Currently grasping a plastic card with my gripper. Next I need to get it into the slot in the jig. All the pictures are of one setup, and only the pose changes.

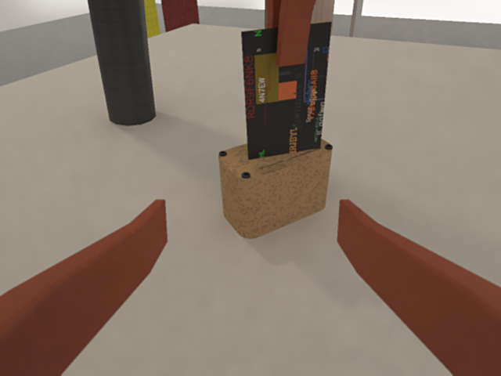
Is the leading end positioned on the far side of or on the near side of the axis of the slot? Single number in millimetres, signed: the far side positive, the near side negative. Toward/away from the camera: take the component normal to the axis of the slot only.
-3.9
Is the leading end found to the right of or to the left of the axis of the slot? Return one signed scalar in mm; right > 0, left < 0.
-4.8
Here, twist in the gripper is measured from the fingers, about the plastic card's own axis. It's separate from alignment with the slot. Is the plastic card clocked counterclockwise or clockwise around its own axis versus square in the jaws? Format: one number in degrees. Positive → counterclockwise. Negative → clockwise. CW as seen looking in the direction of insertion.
-17
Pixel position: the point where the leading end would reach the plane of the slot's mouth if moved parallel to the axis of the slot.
(284, 160)
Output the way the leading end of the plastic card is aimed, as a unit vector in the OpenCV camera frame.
[0.05, 0.79, 0.61]

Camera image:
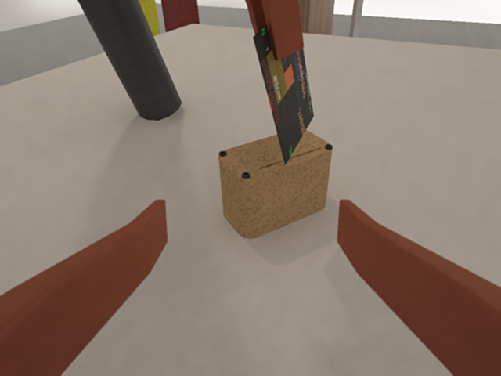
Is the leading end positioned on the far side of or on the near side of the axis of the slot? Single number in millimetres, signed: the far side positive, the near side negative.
-1.9
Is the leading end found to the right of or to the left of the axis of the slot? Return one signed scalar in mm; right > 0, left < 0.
5.7
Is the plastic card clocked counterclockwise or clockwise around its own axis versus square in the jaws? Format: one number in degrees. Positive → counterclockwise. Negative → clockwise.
31
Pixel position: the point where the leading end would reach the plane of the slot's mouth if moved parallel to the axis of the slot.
(299, 159)
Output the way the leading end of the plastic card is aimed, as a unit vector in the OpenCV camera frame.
[0.26, 0.70, 0.66]

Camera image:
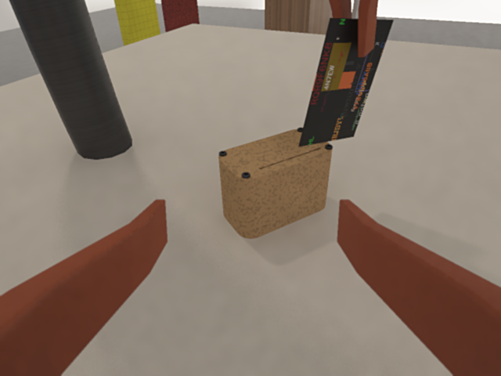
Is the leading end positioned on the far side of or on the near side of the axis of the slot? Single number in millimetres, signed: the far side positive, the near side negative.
17.8
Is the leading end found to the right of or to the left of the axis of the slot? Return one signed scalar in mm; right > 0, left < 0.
25.4
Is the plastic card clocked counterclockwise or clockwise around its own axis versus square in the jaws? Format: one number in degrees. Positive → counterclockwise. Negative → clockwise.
-26
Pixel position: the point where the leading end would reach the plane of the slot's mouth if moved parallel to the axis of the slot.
(326, 148)
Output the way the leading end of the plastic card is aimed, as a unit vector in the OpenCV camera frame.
[-0.13, 0.81, 0.58]

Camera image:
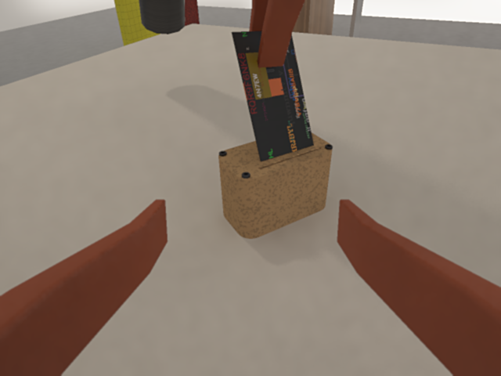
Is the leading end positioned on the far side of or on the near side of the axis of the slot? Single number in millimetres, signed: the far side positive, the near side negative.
-1.5
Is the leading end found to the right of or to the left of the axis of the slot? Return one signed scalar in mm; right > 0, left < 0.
-2.0
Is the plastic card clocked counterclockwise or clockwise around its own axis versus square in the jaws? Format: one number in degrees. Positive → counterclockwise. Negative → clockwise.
27
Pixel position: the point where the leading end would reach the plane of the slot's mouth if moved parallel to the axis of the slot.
(288, 158)
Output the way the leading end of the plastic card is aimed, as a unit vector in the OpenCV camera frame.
[0.22, 0.96, 0.15]

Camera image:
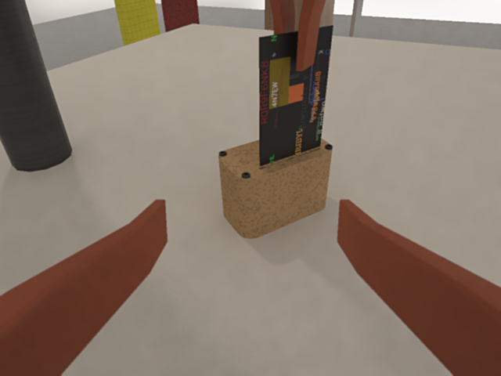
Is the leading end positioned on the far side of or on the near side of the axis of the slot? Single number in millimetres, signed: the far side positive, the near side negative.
0.3
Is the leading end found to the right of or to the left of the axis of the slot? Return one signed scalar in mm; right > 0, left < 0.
-0.2
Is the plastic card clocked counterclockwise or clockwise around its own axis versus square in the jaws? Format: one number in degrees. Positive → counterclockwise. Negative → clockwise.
-29
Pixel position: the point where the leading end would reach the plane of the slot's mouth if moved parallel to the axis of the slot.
(291, 157)
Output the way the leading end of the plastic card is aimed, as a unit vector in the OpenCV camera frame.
[0.02, 0.82, 0.57]

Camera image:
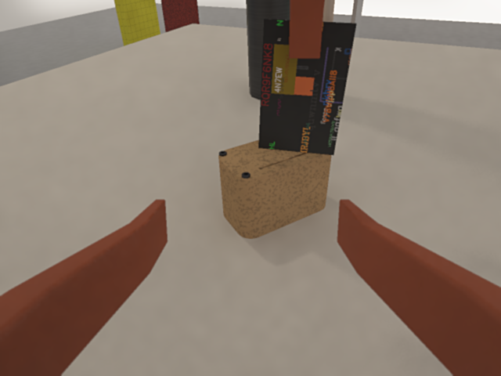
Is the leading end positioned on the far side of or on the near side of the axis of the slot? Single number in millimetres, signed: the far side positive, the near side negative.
-2.1
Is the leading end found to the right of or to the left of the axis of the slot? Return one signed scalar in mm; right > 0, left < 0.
2.9
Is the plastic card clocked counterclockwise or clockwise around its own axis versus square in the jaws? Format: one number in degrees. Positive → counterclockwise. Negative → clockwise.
-3
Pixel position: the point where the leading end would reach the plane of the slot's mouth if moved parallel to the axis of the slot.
(295, 159)
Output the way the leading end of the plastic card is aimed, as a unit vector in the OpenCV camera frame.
[-0.02, 0.84, 0.54]

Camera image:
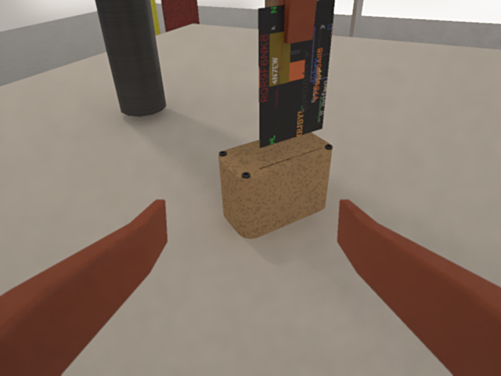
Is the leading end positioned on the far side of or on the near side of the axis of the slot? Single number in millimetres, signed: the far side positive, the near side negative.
0.0
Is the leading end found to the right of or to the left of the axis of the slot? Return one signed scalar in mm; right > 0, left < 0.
0.0
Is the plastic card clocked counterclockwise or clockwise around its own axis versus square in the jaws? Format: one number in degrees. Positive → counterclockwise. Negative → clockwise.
0
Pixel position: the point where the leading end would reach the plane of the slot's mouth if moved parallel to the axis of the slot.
(291, 157)
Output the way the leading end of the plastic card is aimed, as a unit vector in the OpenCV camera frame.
[0.03, 0.82, 0.57]

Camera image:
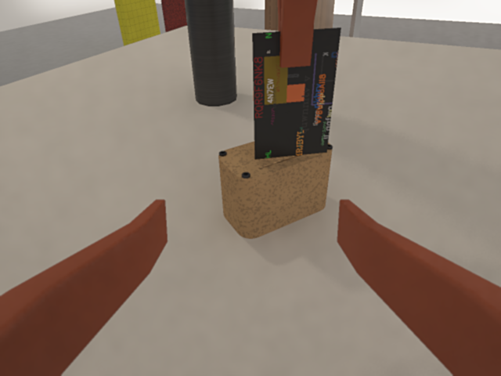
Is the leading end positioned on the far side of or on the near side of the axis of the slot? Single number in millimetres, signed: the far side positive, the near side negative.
-0.2
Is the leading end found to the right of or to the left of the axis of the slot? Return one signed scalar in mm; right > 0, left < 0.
-0.2
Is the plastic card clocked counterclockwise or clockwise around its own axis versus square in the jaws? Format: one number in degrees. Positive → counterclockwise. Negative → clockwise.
0
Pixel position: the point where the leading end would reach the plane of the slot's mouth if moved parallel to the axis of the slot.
(291, 157)
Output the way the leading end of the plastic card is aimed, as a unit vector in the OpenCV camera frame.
[0.03, 0.82, 0.57]
